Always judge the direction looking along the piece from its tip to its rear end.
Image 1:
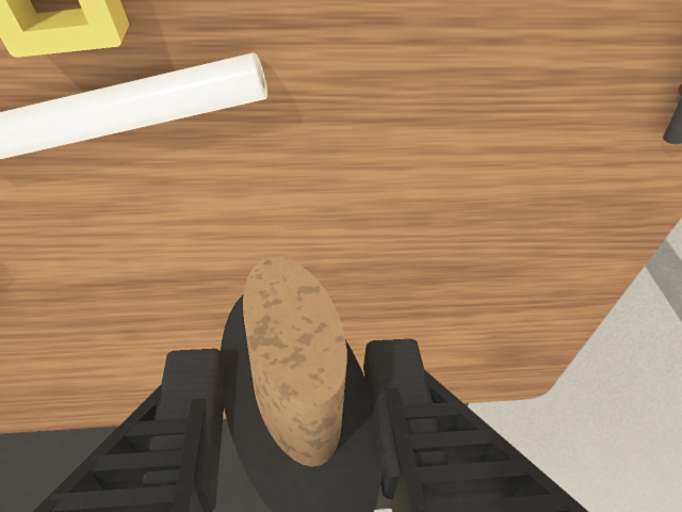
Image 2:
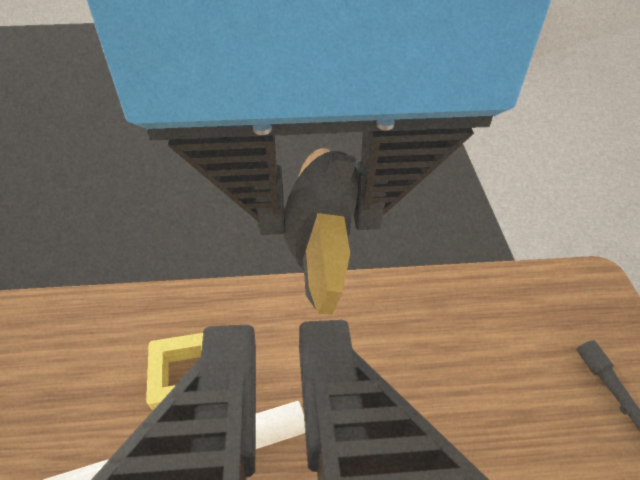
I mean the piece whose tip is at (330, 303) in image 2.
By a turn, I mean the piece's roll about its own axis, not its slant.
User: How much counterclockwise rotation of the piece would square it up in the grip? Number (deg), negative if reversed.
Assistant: 13
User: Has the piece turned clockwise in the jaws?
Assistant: Yes
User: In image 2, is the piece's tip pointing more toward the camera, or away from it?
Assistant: Toward
